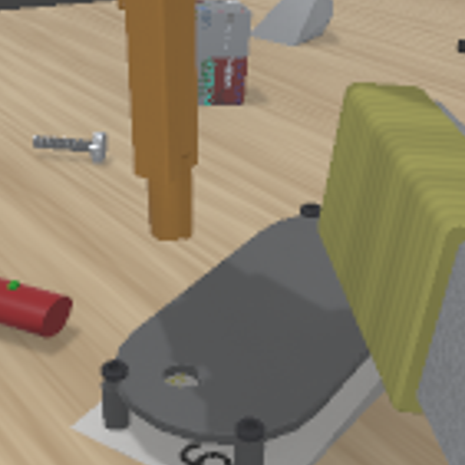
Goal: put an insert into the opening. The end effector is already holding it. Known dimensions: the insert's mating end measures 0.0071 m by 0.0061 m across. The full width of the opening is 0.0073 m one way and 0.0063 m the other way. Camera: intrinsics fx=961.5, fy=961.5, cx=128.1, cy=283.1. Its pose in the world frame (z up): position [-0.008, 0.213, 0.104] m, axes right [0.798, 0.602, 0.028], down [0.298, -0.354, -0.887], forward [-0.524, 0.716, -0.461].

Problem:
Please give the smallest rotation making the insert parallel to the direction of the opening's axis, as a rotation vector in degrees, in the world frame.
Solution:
[-2, 0, 0]
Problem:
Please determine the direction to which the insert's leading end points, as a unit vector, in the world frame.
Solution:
[0.00, 0.14, -0.99]
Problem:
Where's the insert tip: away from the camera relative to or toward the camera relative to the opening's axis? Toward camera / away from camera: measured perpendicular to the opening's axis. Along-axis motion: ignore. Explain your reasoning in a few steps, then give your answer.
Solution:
Leading end at [169, 231], opening at [180, 374]
Gap along the axis ≈ 30.0 mm
Pushed straight in, it lands at [170, 383]
Its miss has a component of 9.2 px toward the camera
Scale that way ≈ 3.53 px/mm
Offset = 9.2 / 3.53 = 2.6 mm
=> Toward
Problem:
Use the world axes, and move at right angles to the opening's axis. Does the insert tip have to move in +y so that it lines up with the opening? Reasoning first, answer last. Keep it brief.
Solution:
Move right ≈ 1.8 mm, along [0.82, 0.57, 0.06]
Move away from the camera ≈ 2.6 mm, along [-0.57, 0.82, 0.08]
y: 1.8 × 0.57 + 2.6 × 0.82 = 3.2 mm
=> Yes
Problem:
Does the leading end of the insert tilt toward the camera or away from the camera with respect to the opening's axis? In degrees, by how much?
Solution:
2 degrees away
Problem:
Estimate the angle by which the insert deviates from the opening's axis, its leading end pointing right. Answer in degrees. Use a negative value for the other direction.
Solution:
+1
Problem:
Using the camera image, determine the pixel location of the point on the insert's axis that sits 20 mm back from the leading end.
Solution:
[164, 112]
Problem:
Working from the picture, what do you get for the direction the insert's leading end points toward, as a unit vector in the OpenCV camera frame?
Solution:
[0.06, 0.83, 0.55]
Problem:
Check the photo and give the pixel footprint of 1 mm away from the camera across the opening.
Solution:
3.5
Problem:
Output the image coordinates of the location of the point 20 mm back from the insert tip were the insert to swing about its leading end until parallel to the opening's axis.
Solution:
[167, 111]
